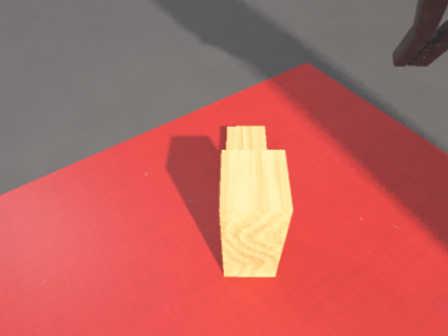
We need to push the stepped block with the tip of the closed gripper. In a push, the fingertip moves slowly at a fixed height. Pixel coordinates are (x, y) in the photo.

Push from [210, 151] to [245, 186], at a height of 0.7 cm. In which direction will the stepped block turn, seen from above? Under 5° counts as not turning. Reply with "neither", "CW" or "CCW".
CW
